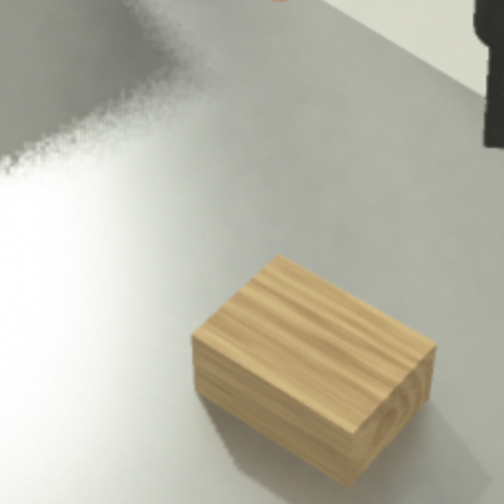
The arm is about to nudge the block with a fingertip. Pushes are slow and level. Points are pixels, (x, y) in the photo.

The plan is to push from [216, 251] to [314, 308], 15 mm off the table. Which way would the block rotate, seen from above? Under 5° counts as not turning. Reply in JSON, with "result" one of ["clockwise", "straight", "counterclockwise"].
{"result": "clockwise"}
